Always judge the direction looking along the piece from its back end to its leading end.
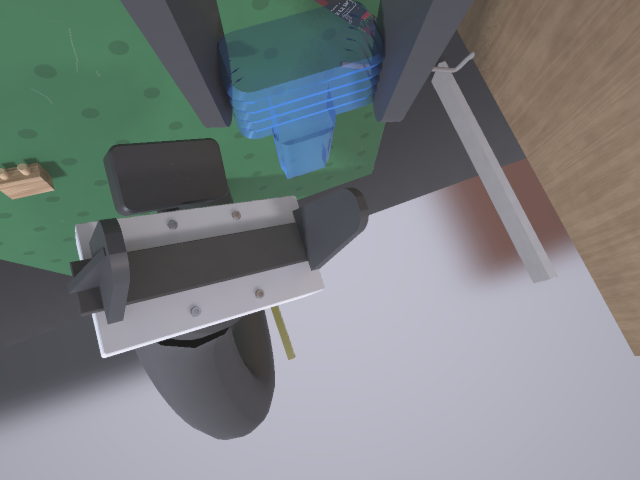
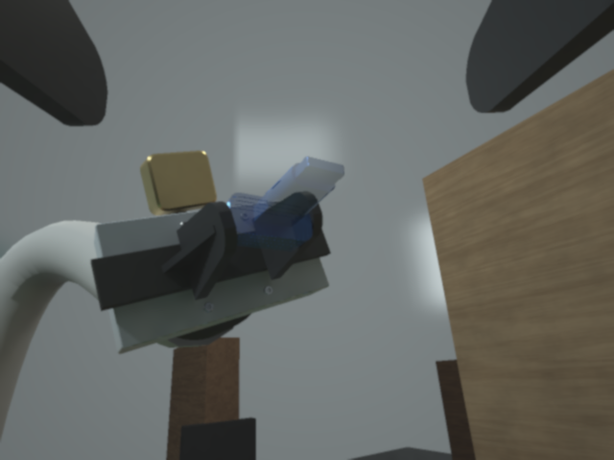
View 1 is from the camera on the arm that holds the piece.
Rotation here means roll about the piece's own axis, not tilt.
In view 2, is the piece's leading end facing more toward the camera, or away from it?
Toward
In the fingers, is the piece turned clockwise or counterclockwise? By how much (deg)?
17.3° counterclockwise
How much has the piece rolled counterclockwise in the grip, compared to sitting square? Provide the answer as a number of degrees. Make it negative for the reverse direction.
17.3
